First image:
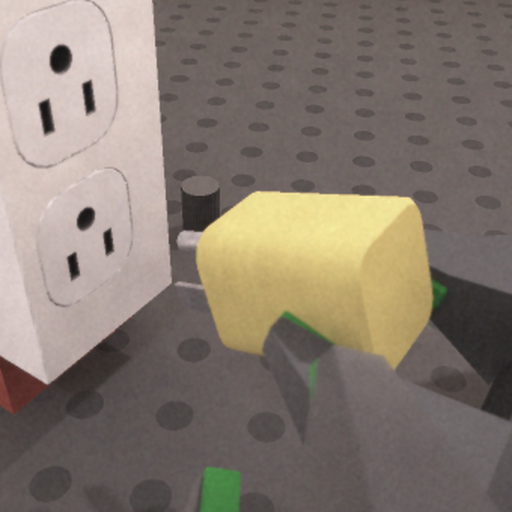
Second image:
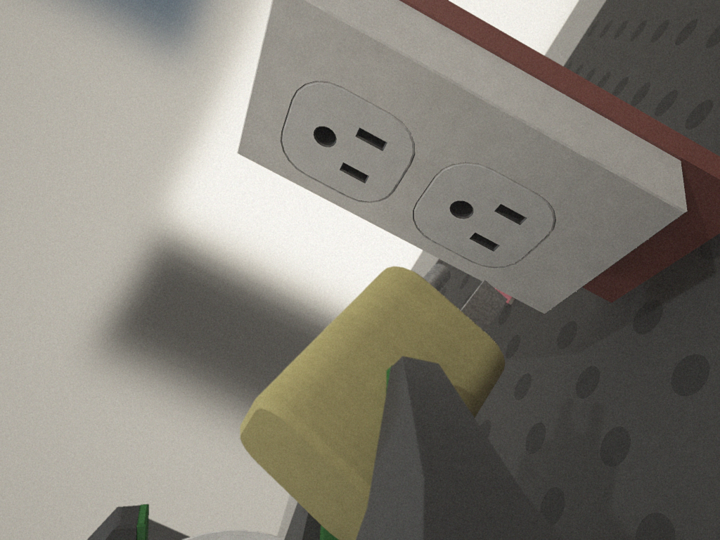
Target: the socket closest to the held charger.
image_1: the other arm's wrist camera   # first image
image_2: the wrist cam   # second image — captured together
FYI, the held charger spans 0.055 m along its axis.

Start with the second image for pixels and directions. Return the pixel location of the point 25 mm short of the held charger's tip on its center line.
[404, 361]
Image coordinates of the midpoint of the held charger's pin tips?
[462, 288]
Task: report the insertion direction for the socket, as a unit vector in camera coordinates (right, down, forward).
[0.31, -0.72, 0.62]
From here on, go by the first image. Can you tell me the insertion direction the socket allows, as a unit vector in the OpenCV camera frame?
[-0.84, -0.35, 0.43]
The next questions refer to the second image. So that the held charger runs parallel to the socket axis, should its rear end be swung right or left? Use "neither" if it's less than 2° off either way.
right
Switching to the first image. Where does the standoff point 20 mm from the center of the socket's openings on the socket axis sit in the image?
[149, 265]
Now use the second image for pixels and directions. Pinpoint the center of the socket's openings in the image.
[480, 220]
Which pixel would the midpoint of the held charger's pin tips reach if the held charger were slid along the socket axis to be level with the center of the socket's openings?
[482, 205]
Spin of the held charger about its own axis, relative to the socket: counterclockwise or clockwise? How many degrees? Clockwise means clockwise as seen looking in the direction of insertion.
0°
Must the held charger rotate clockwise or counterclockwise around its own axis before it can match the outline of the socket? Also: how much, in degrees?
0°
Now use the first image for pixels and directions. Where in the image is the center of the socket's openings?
[89, 238]
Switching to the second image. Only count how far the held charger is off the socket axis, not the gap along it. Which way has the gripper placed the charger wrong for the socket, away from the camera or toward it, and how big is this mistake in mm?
Toward the camera, 5.1 mm.
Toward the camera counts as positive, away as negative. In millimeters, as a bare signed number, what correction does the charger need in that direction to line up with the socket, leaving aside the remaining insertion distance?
-5.1
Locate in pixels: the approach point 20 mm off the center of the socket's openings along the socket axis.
[467, 274]
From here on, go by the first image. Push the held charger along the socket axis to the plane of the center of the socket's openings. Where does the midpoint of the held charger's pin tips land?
[100, 222]
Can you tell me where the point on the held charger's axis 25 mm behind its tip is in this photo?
[273, 273]
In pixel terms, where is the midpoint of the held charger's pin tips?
[189, 262]
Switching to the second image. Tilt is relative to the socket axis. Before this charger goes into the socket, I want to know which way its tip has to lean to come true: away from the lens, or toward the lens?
Toward the lens
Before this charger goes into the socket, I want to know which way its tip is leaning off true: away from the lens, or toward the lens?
Away from the lens
